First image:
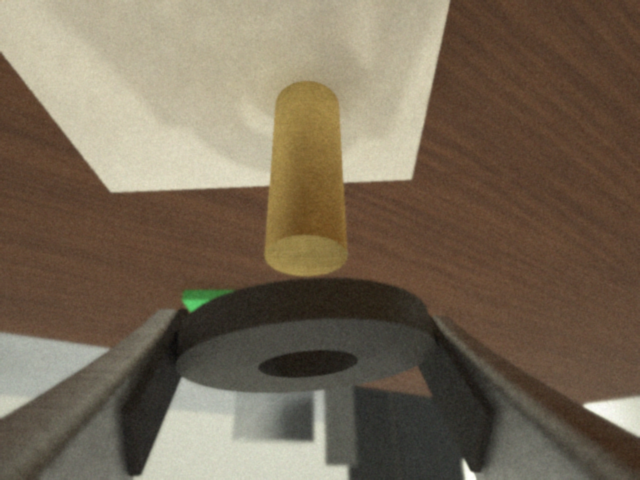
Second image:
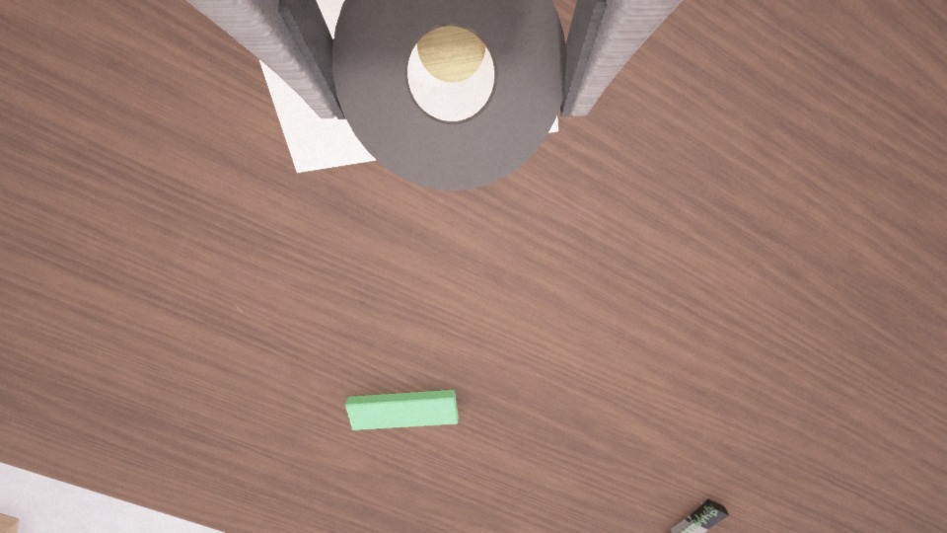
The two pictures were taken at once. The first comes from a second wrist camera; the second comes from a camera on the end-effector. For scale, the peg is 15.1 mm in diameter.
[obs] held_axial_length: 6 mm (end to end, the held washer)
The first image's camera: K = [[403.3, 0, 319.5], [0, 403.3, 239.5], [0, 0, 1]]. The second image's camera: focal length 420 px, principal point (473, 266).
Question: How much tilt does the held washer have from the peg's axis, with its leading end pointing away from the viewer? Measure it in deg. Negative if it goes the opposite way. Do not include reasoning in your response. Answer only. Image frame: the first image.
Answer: 0

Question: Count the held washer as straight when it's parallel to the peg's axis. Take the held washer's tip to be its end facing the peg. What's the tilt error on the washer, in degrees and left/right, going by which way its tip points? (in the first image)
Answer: 4° left

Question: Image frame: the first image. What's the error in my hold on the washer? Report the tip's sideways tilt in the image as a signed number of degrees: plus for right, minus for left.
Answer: -4°

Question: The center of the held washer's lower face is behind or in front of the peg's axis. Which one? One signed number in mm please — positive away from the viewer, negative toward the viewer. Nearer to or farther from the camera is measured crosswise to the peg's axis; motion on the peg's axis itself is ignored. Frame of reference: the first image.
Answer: 5.9

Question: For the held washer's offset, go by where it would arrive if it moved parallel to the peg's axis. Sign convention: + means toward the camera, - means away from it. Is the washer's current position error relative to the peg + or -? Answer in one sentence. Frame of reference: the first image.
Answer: The error is -.
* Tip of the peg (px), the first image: (306, 257)
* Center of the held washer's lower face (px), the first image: (306, 331)
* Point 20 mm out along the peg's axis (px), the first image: (305, 368)
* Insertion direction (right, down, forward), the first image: [-0.01, -0.85, 0.53]
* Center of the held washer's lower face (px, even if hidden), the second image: (451, 75)
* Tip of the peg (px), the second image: (451, 45)
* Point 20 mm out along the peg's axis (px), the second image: (444, 39)
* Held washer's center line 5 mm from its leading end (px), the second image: (451, 76)
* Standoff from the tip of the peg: 11.9 mm
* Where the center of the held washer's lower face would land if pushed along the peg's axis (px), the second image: (454, 74)
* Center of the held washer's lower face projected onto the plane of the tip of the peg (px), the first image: (306, 272)

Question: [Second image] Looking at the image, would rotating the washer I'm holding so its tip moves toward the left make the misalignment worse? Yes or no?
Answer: Yes
